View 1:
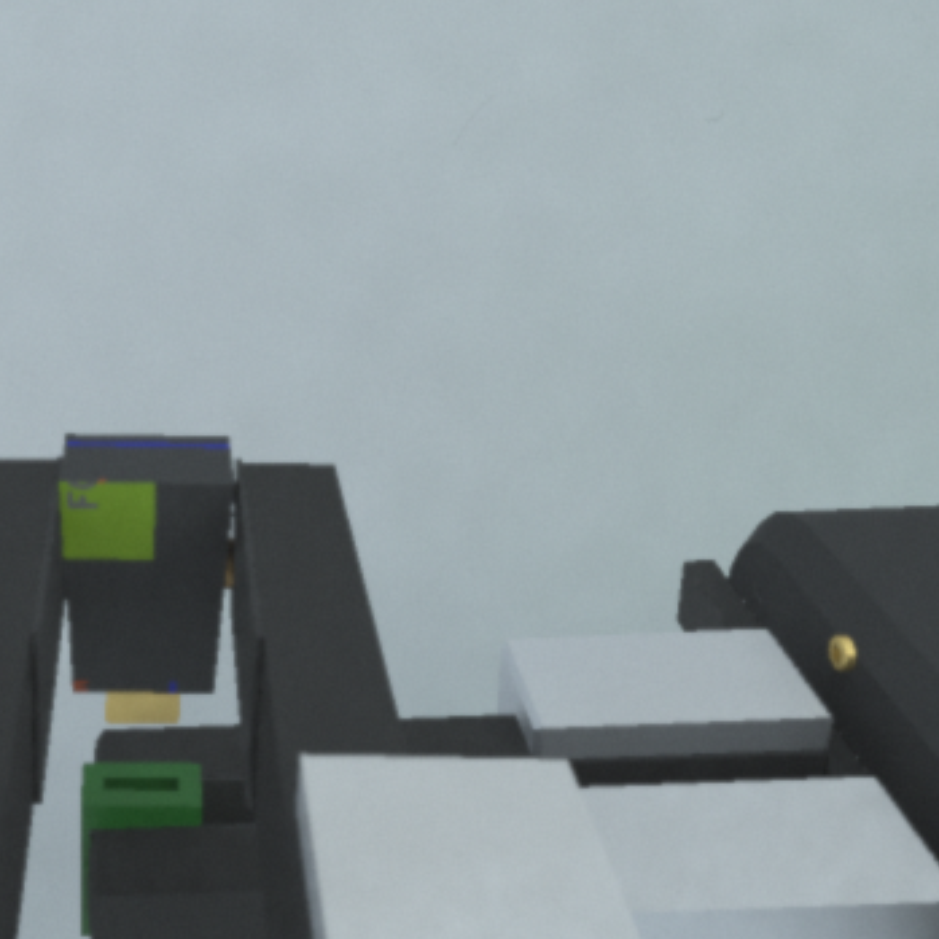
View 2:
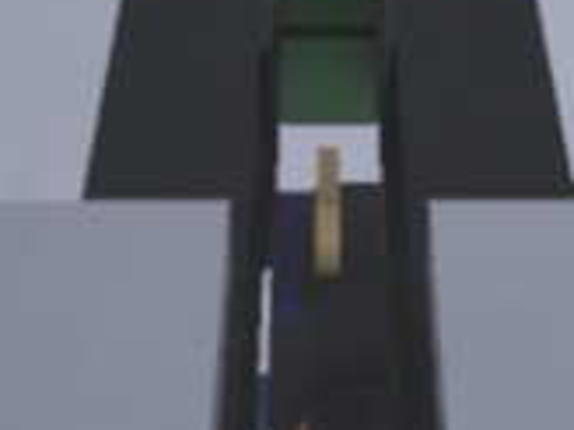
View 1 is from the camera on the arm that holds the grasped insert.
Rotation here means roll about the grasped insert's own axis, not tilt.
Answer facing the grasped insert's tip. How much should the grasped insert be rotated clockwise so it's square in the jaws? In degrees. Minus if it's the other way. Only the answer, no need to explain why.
-0.5
